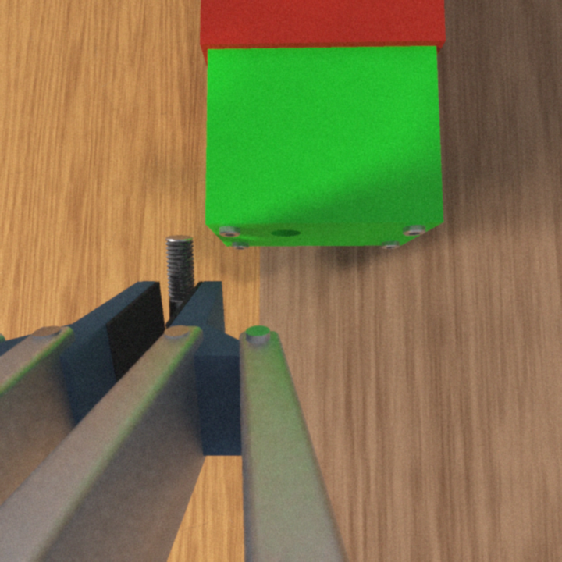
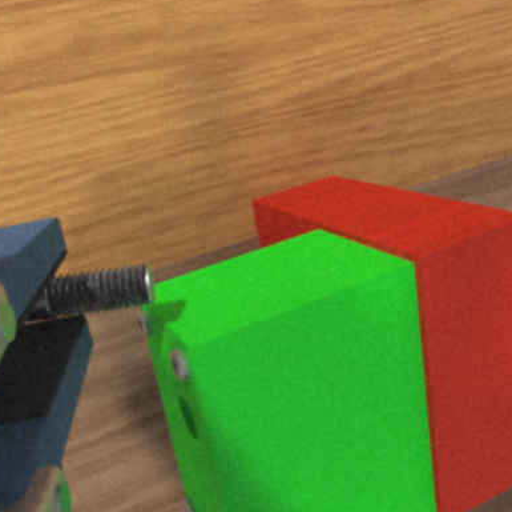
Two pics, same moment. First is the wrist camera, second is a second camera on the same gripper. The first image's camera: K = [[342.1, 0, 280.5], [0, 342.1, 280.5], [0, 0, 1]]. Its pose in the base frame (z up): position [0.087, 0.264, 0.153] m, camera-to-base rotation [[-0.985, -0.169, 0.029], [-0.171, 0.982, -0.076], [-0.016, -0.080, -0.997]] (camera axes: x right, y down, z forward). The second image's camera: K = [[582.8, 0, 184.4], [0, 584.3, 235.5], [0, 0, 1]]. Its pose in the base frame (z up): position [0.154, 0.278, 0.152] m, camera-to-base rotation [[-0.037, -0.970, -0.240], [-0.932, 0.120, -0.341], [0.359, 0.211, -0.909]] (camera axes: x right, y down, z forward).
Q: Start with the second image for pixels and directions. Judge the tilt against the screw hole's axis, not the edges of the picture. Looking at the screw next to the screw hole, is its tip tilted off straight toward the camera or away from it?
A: Its tip is tilted off toward the camera.
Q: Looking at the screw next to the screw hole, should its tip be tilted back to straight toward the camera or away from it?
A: Its tip should be tilted back away from the camera.
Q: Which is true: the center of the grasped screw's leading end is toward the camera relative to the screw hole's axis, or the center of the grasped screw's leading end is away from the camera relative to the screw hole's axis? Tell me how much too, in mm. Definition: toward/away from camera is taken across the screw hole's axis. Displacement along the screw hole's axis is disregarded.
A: Toward, 16.8 mm
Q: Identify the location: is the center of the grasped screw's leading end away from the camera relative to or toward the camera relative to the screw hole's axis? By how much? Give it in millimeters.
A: Toward, 16.8 mm
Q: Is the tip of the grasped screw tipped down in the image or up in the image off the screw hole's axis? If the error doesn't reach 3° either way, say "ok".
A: Down
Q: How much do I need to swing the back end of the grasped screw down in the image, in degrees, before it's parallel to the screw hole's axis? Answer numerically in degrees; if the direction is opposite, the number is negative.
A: 13
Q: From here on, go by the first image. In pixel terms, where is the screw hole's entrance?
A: x=285, y=233
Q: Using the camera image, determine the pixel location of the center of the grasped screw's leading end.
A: x=179, y=237
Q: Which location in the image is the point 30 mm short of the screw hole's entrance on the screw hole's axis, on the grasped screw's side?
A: x=286, y=337
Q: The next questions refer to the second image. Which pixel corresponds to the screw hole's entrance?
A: x=188, y=417
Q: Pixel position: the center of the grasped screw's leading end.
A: x=151, y=283
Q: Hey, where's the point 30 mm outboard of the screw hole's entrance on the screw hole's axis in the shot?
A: x=39, y=479
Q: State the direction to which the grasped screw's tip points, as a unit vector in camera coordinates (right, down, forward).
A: [0.99, -0.14, -0.05]
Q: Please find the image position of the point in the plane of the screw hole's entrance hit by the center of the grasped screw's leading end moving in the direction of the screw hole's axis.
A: x=159, y=281
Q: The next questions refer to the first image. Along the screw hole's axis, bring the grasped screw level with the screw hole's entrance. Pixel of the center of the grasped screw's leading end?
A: x=179, y=232
